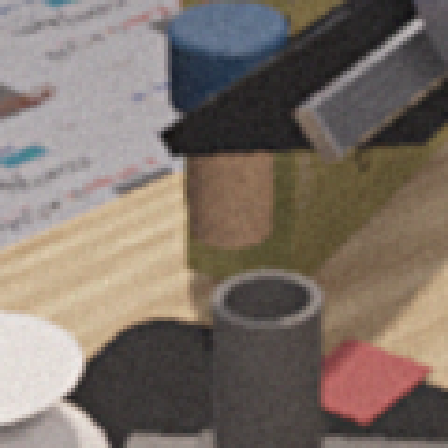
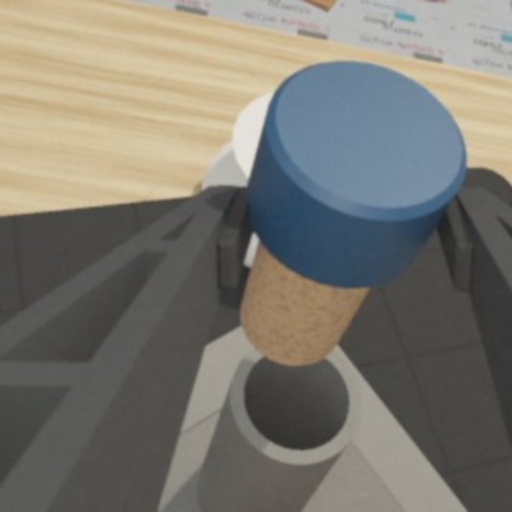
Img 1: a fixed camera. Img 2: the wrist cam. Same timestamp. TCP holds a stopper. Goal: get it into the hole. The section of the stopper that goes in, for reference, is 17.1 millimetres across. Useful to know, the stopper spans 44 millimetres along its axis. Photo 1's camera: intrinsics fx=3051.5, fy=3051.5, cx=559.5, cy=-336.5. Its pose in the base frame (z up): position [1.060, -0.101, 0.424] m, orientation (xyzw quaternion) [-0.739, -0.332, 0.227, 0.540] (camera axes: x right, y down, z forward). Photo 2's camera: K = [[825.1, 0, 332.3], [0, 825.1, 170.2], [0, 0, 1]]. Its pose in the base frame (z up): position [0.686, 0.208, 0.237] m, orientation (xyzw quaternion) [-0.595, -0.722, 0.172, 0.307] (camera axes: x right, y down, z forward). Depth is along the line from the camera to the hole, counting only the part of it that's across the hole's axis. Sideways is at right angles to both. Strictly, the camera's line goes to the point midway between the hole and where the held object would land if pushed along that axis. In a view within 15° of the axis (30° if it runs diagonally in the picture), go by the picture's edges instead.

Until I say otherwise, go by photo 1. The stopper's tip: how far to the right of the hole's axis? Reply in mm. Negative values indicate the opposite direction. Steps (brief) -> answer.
Tip at (230, 228), hole at (267, 298)
Gap along the axis ≈ 15.2 mm
Pushed straight in, it lands at (231, 295)
Its miss has a component of 35.6 px to the left
Scale that way ≈ 5.02 px/mm
Offset = 35.6 / 5.02 = 7.1 mm
=> -7.1

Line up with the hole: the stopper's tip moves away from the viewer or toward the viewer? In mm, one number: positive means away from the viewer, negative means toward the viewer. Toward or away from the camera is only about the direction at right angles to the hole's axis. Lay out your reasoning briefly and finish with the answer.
Photo 1: tip at (230, 228), hole at (267, 298)
Photo 2: tip at (292, 317), hole at (297, 396)
Let g be the gap along the axis, d the offset away from photo 1's camera, and s the offset to the right in photo 1
s ≈ -7.1 mm
In photo 1 it looks 13.9 mm out along the axis: 0.87 g + 0.5 d = 13.9
In photo 2 it looks 10.1 mm out along the axis: 0.44 g + 0.85 d - 0.29 s = 10.1
Solving: g = 15.0 mm, d = 1.7 mm
=> -1.7

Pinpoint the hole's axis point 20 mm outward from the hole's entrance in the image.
(266, 209)

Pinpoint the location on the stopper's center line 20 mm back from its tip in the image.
(229, 137)

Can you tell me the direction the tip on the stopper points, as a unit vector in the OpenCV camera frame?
[-0.02, 0.95, 0.31]

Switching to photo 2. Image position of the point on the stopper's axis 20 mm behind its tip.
(321, 246)

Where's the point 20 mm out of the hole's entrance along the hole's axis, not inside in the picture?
(325, 340)

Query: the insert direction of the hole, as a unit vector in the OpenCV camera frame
[-0.24, 0.61, 0.75]

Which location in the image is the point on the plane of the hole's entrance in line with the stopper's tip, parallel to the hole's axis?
(273, 360)

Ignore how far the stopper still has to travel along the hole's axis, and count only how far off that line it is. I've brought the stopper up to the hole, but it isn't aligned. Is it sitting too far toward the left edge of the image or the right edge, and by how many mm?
The left edge, 6.0 mm

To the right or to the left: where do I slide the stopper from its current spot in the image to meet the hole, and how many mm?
To the right, 6.0 mm

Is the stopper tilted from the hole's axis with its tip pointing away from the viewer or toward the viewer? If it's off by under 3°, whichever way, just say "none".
none
